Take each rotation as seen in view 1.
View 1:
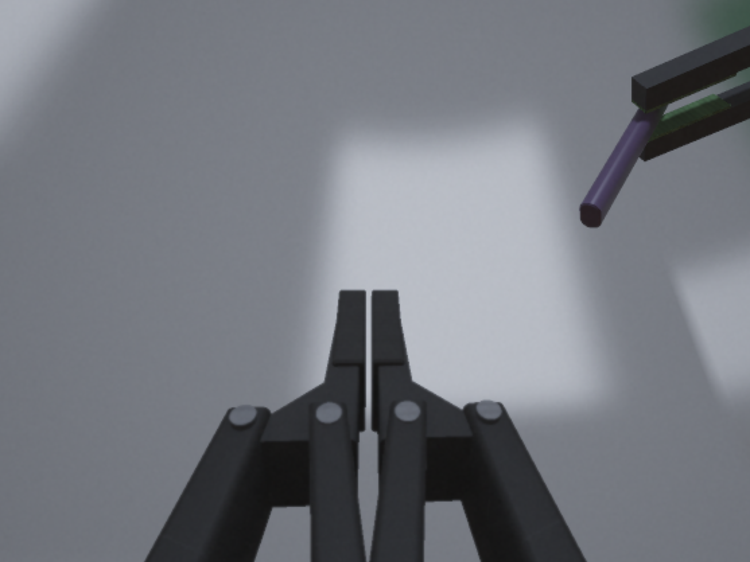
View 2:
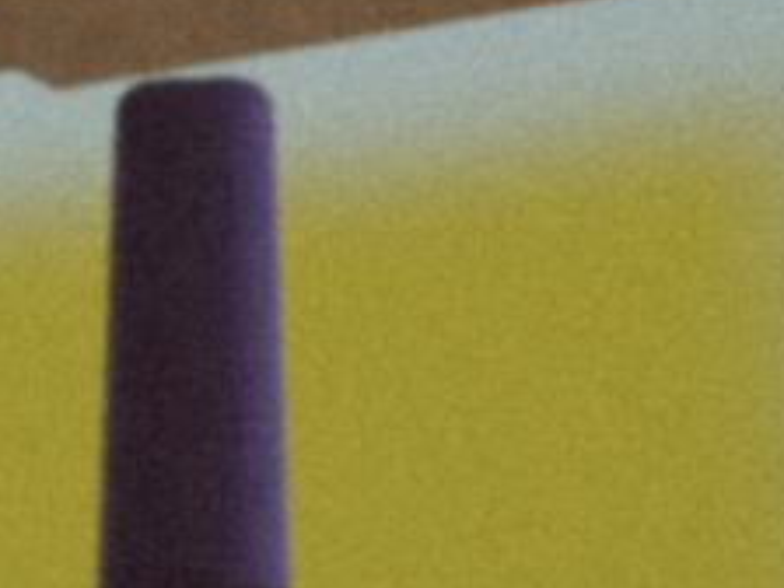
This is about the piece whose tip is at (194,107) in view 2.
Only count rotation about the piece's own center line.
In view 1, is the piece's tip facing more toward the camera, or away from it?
Toward
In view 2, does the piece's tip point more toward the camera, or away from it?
Away
